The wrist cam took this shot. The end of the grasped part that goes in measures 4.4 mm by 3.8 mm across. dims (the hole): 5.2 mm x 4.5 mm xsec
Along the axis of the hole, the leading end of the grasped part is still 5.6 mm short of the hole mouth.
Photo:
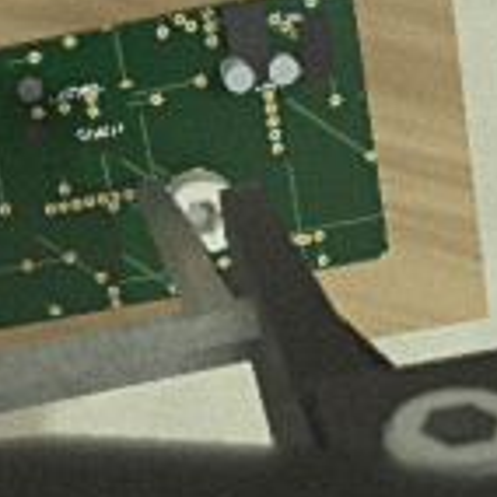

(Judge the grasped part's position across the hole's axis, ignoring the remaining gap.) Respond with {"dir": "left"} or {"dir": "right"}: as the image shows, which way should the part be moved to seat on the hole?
{"dir": "right"}

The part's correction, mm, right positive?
6 mm
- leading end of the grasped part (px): (152, 192)

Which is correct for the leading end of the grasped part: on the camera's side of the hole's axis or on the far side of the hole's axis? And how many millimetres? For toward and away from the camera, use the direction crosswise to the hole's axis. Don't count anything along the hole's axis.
camera's side, 7 mm

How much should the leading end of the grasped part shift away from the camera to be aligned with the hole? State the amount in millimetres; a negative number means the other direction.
7
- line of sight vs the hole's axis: 18°
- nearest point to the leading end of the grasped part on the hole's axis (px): (205, 231)
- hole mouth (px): (201, 218)

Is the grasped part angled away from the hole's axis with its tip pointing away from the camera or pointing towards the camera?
away

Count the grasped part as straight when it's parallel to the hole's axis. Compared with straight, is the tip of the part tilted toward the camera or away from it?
The tip is tilted 6° away from the camera.
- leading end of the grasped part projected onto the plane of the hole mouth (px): (150, 180)
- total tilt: 7°
